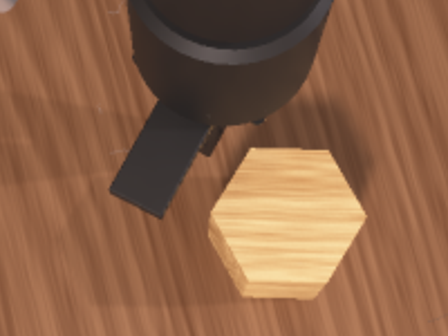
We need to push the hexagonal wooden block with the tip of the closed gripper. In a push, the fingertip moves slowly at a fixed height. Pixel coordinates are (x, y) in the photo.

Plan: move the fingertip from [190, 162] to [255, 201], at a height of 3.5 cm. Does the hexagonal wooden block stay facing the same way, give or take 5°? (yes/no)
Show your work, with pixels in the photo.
In the photo, it goes mostly right.
The center of mass is at [283, 226]. Projected to the push's height, it's at [287, 218].
The push's line passes through the center of mass.
Pushing right, through the center of mass, slides it with almost no turn.
Answer: yes
